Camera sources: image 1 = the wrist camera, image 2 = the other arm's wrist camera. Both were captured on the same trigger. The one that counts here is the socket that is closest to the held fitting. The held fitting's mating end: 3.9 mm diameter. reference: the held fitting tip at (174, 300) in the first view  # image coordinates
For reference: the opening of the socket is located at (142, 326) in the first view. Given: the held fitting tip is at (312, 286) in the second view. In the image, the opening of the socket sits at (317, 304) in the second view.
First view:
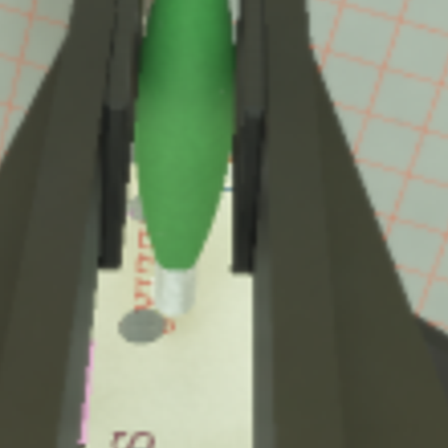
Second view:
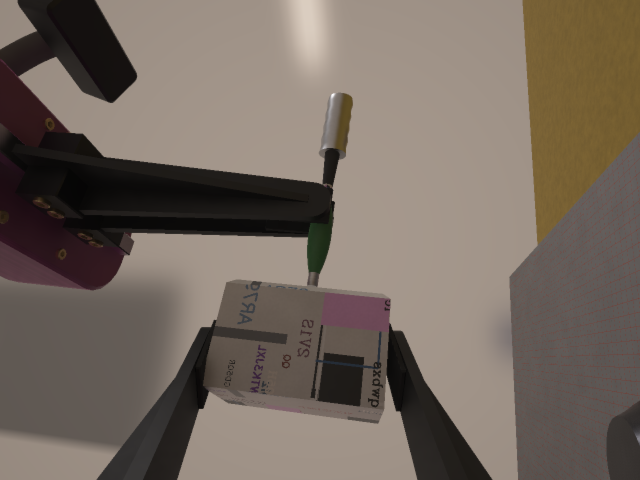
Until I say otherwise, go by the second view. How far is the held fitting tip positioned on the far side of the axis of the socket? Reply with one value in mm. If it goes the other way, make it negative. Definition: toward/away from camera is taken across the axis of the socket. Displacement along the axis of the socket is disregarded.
-3
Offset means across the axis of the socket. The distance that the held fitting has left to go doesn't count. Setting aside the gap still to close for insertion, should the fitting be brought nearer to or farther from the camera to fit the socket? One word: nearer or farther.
farther
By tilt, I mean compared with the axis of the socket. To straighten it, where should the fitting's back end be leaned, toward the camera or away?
It should be leaned away from the camera.
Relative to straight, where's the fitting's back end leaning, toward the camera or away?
It's leaning toward the camera.
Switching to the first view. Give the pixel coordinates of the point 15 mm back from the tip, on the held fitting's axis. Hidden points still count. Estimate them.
(182, 161)
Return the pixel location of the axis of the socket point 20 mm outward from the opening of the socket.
(135, 146)
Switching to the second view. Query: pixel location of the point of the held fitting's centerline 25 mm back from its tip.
(321, 224)
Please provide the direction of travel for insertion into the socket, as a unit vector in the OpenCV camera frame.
[-0.13, 0.87, -0.48]
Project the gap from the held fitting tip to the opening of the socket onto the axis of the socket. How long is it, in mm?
5 mm
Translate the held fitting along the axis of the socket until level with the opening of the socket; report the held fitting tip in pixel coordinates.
(309, 300)
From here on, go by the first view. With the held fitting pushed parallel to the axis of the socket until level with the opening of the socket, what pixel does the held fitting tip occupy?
(175, 344)
